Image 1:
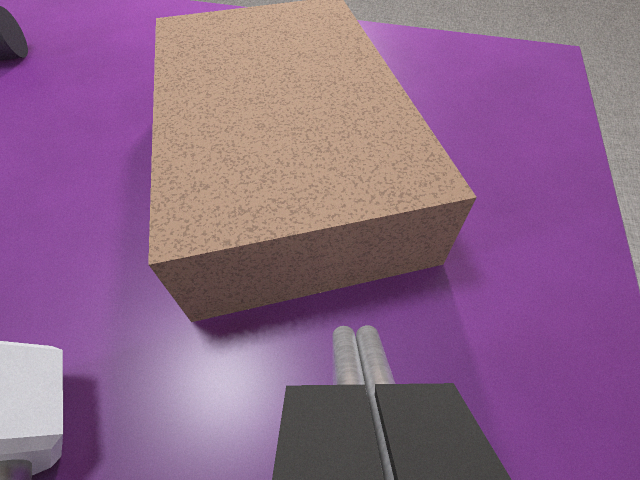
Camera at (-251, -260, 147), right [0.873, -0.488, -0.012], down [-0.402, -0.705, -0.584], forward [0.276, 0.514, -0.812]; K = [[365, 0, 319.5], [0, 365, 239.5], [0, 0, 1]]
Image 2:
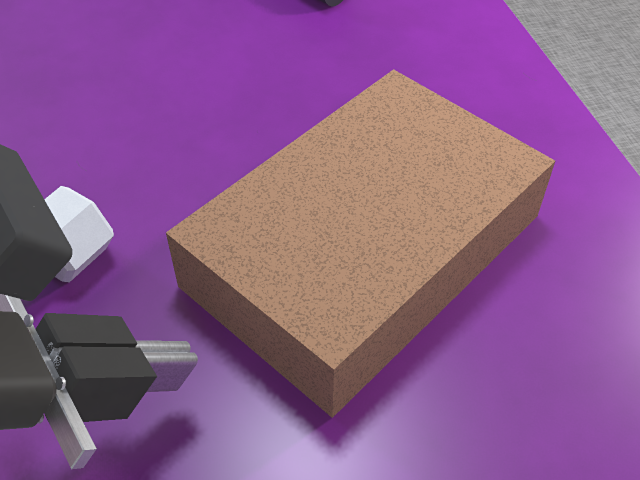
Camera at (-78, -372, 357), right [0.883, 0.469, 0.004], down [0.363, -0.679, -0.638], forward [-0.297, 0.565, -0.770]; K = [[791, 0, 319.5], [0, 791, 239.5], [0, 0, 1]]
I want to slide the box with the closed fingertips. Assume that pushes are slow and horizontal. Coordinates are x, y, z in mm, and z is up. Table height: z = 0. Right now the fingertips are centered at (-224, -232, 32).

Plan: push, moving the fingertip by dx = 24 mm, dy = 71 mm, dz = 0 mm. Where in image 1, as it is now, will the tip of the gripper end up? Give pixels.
(312, 186)

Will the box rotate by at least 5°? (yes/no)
no
